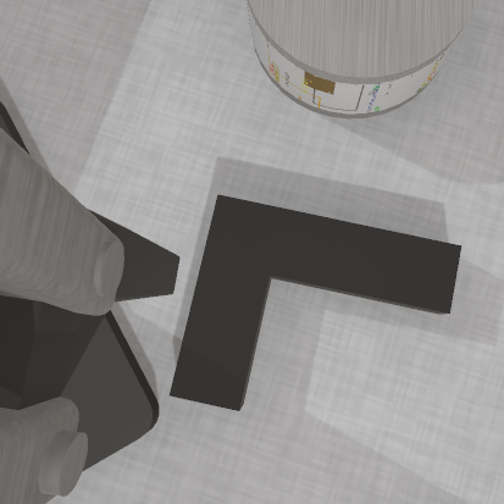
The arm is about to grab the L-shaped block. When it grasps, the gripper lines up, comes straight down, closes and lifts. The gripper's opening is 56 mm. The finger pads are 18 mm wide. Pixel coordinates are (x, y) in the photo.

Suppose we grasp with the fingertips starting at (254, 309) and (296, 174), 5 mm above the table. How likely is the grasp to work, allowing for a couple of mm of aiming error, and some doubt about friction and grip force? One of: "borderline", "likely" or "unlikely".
unlikely
